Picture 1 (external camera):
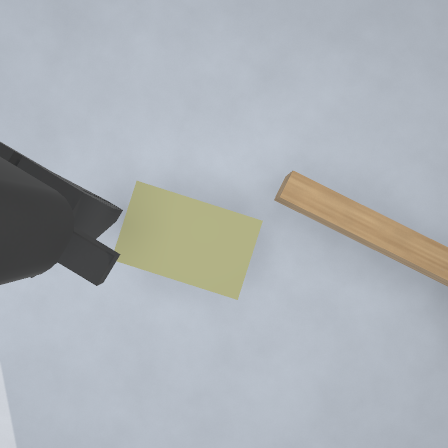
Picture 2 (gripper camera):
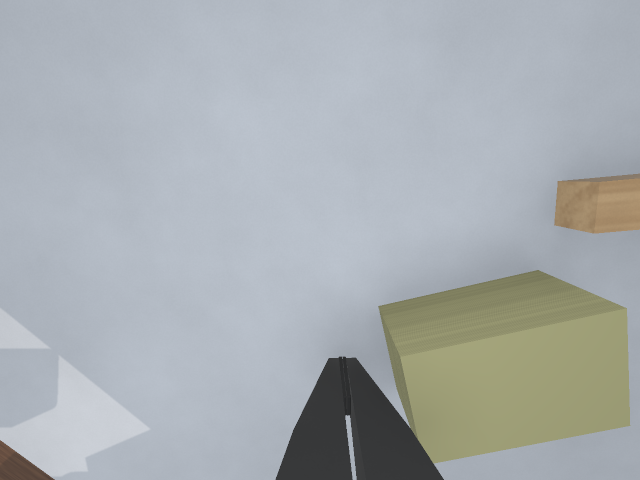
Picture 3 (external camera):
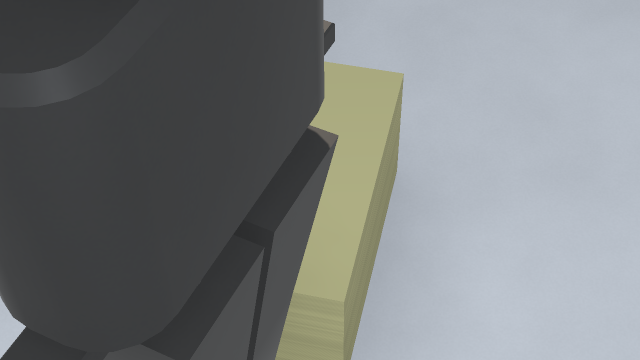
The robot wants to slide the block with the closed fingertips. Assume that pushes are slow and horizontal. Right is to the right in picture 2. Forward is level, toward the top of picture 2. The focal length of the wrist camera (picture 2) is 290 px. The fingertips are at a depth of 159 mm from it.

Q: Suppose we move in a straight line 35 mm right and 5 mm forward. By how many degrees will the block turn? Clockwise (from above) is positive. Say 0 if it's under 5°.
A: 0

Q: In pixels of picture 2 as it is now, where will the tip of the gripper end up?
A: (406, 356)
